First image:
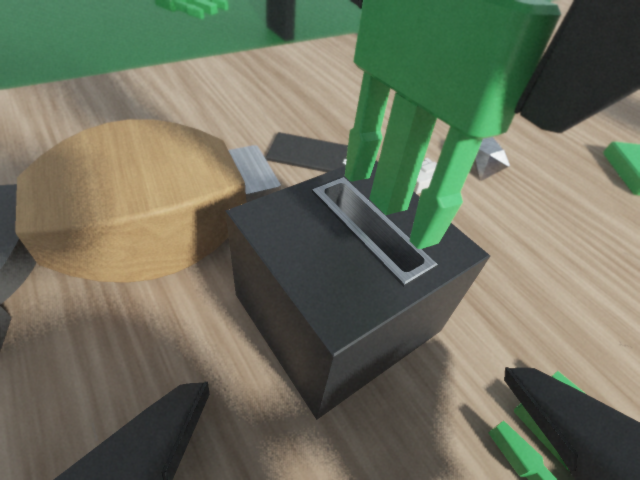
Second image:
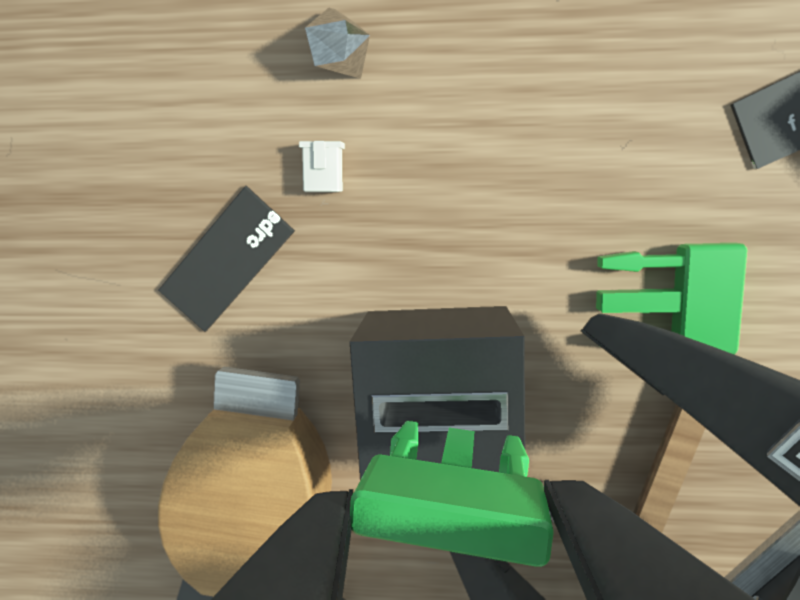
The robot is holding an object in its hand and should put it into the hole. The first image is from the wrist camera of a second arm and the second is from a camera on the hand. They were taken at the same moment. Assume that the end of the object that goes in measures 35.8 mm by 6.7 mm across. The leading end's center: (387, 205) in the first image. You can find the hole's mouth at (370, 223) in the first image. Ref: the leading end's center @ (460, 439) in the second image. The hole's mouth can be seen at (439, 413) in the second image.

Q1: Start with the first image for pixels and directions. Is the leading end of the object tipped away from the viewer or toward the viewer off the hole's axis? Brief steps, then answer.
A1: If it were straight, the object would be seen about 49° from end-on
It's seen about 56° from end-on
Its rear end leans 56 - 49 = 7° away from the viewer, so its leading end points toward the viewer
Answer: toward

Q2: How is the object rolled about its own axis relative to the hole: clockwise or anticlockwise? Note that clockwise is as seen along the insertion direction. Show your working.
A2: Across its leading end, its midline runs from (353, 173) to (429, 246)
Matched to the hole, that would run from (347, 174) to (435, 243)
So it's rolled about 7° clockwise
Answer: clockwise

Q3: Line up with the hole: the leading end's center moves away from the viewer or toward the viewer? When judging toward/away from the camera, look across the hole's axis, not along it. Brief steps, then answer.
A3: The first image: leading end at (387, 205), hole at (370, 223)
The second image: leading end at (460, 439), hole at (439, 413)
Let g be the gap along the axis, d the offset away from the first image's camera, and s the offset to the right in the first image
s ≈ 3.0 mm
In the first image it looks 5.3 mm out along the axis: 0.72 g + 0.7 d - 0.01 s = 5.3
In the second image it looks 7.2 mm out along the axis: 0.4 g - 0.7 d - 0.59 s = 7.2
Solving: g = 12.8 mm, d = -5.5 mm
Answer: away

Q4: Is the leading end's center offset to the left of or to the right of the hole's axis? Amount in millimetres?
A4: 3.0 mm right

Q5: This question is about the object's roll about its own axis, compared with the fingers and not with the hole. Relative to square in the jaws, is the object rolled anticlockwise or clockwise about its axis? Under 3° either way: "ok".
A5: clockwise
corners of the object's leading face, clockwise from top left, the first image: (343, 175), (363, 171), (440, 242), (418, 249)
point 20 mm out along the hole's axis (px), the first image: (386, 167)
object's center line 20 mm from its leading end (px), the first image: (408, 131)
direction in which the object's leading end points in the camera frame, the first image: [-0.12, 0.75, 0.65]
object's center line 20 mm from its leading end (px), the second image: (456, 469)
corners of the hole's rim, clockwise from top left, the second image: (378, 402), (501, 399), (501, 424), (380, 427)
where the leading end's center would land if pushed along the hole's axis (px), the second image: (458, 420)
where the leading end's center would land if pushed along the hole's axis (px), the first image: (377, 239)

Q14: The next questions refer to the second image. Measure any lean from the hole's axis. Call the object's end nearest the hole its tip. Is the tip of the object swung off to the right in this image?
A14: Yes.

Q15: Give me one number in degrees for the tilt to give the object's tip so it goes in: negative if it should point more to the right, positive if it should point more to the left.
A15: +5°

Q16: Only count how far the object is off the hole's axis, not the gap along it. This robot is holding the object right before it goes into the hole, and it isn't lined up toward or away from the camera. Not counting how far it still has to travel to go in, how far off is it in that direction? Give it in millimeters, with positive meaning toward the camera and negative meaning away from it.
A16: -2.6 mm

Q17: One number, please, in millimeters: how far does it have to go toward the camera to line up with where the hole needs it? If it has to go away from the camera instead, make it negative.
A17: +2.6 mm
